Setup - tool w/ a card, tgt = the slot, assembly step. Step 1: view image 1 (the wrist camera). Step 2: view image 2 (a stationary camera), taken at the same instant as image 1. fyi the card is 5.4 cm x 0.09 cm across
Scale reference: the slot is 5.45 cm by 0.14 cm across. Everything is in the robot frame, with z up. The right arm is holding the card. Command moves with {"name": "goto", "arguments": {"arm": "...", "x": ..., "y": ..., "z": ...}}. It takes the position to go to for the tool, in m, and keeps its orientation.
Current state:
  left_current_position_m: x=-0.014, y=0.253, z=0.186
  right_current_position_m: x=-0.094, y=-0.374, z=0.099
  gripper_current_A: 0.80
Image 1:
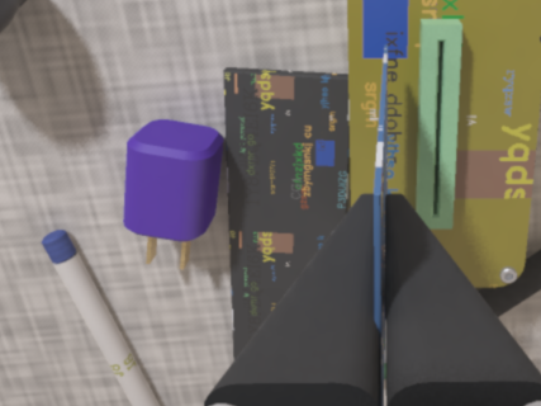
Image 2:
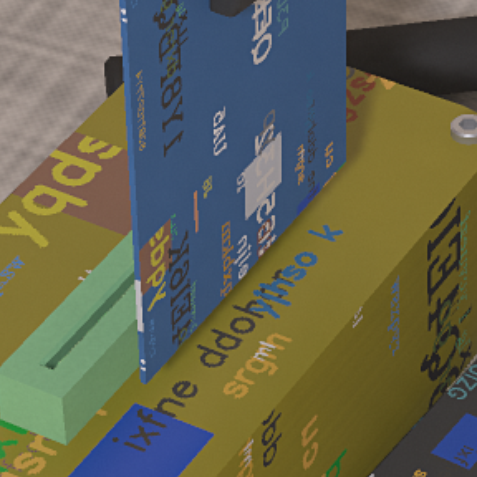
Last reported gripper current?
0.80 A
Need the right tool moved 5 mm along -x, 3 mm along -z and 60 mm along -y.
{"name": "goto", "arguments": {"arm": "right", "x": -0.099, "y": -0.434, "z": 0.096}}
